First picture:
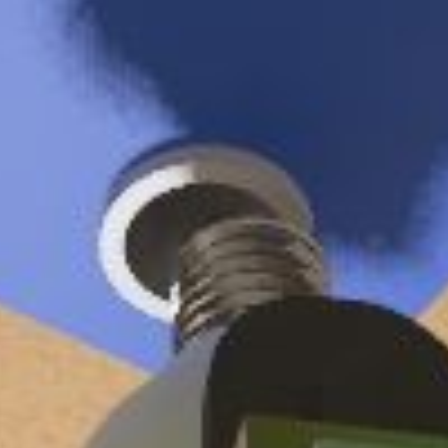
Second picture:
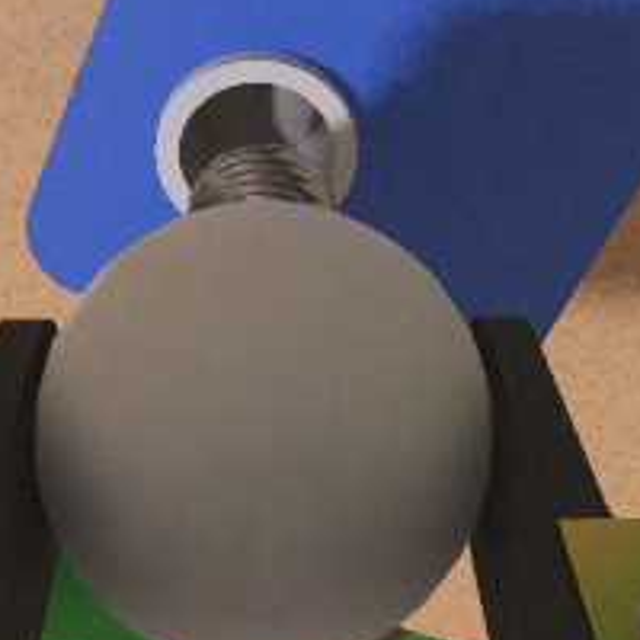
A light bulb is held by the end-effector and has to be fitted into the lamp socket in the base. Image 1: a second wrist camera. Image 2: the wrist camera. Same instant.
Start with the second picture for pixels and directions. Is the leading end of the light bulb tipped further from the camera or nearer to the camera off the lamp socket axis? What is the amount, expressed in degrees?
0.3 deg further

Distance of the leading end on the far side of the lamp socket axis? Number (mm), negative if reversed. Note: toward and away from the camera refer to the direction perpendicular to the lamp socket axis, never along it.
+4.0

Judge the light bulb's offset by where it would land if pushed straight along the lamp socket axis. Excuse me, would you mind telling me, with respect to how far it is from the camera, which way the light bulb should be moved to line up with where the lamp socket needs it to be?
Nearer the camera
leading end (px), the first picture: [251, 272]
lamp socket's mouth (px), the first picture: [205, 248]
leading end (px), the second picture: [262, 207]
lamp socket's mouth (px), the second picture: [256, 155]
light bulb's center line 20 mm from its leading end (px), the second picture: [263, 328]
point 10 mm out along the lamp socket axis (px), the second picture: [256, 205]
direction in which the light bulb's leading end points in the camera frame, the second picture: [-0.03, -0.44, 0.90]
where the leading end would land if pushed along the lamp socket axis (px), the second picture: [262, 192]
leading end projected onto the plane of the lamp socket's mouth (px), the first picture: [251, 249]
